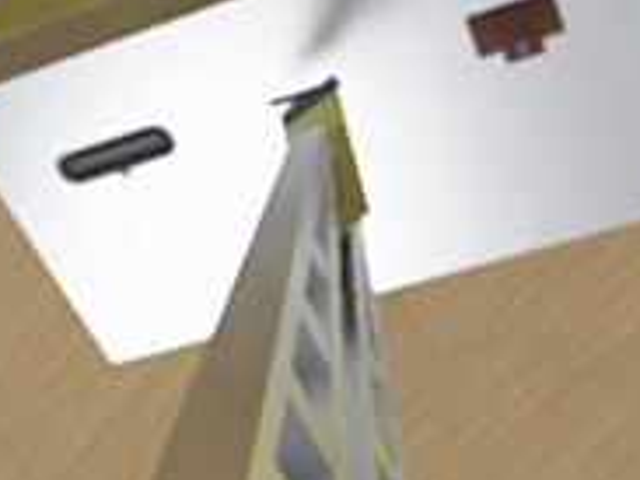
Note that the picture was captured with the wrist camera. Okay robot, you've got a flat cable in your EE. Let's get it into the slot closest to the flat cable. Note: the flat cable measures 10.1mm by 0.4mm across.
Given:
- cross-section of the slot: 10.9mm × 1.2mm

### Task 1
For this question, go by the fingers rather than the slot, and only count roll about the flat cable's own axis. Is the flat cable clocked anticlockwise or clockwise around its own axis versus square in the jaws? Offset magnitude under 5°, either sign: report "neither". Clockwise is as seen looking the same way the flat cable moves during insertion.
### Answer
anticlockwise
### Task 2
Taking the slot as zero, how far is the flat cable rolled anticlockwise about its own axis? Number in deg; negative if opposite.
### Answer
18
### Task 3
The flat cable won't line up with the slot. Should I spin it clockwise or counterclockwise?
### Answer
Spin it 18° clockwise.
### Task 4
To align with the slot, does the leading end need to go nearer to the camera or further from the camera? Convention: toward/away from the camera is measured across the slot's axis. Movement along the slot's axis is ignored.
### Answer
further
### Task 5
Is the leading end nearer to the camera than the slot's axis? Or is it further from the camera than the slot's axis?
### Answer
nearer
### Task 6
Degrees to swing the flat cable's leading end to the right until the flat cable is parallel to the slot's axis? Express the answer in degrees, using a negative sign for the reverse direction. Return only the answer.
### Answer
9
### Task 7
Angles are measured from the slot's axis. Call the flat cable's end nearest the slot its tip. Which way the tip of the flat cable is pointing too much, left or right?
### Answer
It points too much to the left.
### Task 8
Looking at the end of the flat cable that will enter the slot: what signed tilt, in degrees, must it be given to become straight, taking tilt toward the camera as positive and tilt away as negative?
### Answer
-4°
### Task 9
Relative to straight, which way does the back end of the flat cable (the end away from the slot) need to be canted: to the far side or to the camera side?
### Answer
Camera side
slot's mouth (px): (304, 93)
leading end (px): (306, 93)
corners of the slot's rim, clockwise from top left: (267, 101), (337, 78), (341, 85), (270, 108)
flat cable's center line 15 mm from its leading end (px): (322, 162)
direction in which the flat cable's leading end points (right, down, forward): [-0.08, -0.56, 0.82]
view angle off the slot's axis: 33°
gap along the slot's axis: 3 mm
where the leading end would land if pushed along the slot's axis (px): (307, 81)
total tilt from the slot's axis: 10°
